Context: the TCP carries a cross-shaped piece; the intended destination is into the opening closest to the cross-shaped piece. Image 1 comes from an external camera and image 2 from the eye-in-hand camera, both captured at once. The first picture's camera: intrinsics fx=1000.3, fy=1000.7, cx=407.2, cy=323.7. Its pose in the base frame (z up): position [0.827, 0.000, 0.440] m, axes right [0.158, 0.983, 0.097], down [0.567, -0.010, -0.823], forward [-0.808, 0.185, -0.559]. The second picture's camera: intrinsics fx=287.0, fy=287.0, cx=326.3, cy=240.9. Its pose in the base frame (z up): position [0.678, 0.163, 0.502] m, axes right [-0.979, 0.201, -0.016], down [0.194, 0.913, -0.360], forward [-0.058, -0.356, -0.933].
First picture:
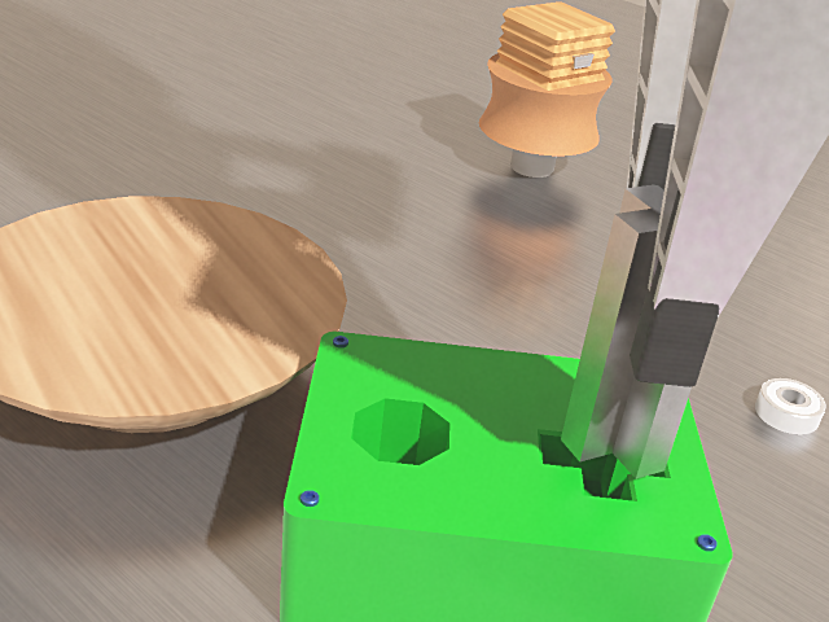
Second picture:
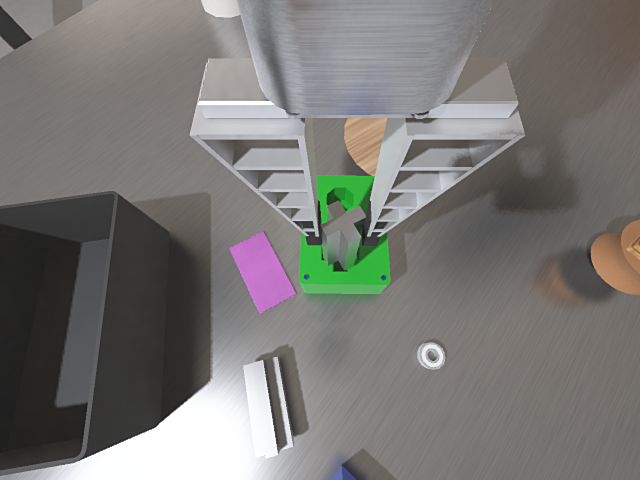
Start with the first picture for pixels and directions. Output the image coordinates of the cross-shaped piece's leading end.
x=616, y=438
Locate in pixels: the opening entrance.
x=602, y=453
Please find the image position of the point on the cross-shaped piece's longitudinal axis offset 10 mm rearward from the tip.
x=625, y=405
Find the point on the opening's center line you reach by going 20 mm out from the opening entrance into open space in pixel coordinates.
x=620, y=388
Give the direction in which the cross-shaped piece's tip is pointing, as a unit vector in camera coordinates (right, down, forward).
[-0.10, 0.82, 0.56]
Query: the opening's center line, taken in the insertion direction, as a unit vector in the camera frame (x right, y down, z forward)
[-0.10, 0.82, 0.56]
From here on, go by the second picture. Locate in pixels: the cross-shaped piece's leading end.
x=340, y=253
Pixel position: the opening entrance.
x=340, y=253
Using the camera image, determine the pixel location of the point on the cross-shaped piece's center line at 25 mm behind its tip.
x=341, y=242
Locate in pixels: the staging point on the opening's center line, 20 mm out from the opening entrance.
x=341, y=244
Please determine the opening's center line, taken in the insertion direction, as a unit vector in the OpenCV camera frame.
[0.02, 0.36, 0.93]
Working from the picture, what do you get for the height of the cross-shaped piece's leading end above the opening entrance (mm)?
5.1
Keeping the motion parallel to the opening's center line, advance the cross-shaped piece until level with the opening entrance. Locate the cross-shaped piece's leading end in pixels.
x=340, y=255
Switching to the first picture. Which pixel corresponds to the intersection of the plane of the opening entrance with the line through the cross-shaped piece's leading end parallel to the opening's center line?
x=612, y=454
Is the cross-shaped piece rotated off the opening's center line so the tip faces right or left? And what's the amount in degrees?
0°
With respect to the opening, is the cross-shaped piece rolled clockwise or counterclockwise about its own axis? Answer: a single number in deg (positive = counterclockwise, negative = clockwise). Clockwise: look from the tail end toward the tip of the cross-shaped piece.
29
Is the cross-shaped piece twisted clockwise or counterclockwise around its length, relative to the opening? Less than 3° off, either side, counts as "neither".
counterclockwise
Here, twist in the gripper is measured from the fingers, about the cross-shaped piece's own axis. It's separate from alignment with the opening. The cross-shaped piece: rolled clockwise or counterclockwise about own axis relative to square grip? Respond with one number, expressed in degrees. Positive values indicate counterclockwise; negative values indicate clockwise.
29
